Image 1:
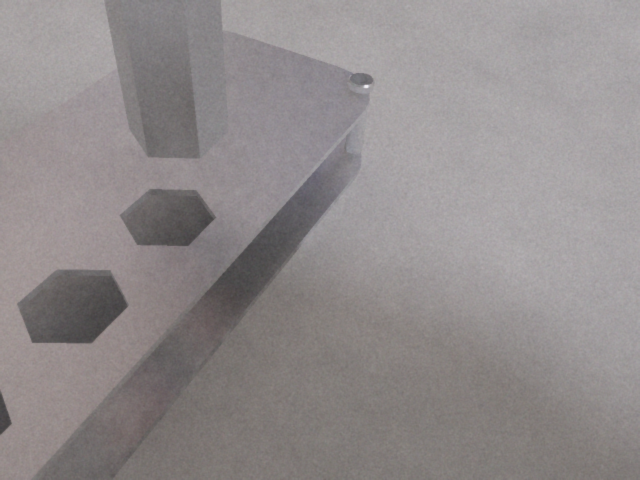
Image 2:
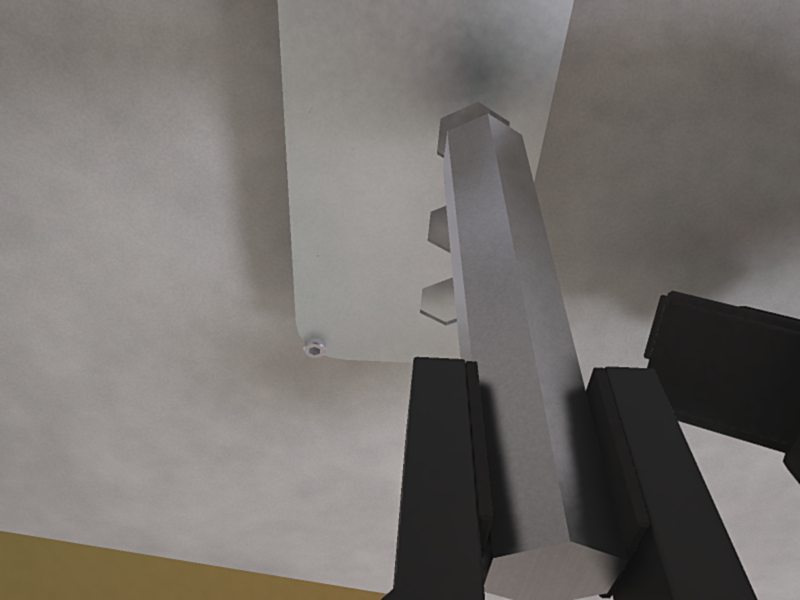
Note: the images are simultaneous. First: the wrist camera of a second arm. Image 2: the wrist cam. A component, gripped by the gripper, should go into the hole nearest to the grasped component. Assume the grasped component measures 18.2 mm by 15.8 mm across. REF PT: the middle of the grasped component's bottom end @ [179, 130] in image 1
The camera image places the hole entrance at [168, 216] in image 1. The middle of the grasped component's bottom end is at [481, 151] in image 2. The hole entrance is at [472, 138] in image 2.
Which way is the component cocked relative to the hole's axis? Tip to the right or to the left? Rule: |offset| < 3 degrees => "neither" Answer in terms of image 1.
neither
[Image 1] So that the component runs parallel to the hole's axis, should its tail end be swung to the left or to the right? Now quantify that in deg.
Right, 1 degree
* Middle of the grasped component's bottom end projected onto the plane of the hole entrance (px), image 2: [475, 114]
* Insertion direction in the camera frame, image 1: [-0.06, 0.71, 0.70]
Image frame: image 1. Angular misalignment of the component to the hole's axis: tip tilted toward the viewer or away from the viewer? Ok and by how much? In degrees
Away, 3 degrees
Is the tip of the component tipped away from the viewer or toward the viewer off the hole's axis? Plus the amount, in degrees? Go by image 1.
Away, 3 degrees
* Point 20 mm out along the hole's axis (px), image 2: [479, 184]
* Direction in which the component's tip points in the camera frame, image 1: [-0.05, 0.68, 0.73]
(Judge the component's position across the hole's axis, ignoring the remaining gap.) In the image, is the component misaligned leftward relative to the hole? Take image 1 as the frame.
No
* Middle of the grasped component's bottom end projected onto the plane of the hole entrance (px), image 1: [186, 198]
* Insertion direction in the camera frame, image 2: [0.00, -0.67, 0.74]
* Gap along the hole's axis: 16.8 mm
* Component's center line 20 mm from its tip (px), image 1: [166, 32]
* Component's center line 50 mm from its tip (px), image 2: [510, 321]
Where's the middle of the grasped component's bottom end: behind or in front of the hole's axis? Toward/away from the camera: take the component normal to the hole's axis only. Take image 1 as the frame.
Behind
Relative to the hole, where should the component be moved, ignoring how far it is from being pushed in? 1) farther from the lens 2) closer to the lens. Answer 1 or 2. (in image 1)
2
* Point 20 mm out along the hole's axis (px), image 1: [157, 132]
